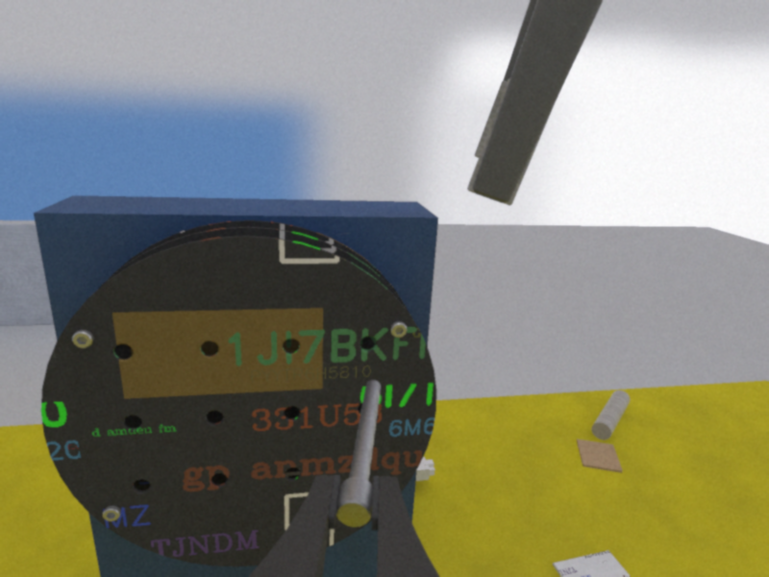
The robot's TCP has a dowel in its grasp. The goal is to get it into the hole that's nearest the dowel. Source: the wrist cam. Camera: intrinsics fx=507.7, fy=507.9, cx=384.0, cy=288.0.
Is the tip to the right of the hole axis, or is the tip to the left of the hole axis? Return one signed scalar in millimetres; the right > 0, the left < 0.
-3.4
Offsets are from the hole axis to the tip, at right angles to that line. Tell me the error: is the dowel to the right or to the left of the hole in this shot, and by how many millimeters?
To the left, 3.4 millimeters
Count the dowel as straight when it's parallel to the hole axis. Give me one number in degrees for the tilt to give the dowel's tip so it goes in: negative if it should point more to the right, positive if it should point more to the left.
+14°
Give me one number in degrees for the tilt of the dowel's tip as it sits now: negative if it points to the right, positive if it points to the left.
-14°
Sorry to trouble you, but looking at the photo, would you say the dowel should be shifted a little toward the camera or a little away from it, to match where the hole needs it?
toward
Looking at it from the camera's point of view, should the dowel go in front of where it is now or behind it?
front
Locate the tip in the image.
[373, 386]
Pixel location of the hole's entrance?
[368, 343]
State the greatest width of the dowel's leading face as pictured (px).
15 px
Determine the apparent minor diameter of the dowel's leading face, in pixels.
13 px
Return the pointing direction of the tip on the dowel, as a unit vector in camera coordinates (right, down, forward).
[0.06, -0.36, 0.93]
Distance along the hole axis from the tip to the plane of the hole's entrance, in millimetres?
29.2 mm
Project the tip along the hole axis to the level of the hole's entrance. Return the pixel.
[362, 351]
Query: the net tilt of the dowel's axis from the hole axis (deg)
14 degrees
